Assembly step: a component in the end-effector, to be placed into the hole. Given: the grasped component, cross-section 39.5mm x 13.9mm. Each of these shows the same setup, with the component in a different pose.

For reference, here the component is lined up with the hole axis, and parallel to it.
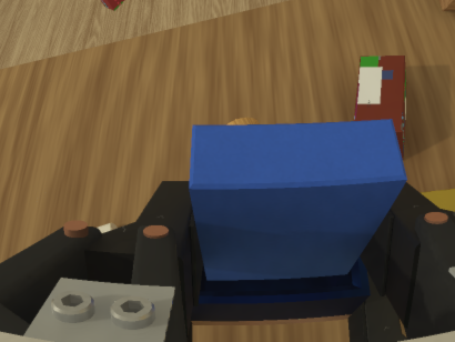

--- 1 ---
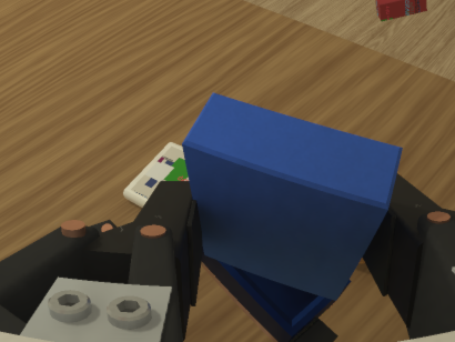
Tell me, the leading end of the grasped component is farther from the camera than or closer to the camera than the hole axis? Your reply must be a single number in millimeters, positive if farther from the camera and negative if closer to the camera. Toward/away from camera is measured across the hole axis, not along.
-8
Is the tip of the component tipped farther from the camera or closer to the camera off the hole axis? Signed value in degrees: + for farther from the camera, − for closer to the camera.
-2
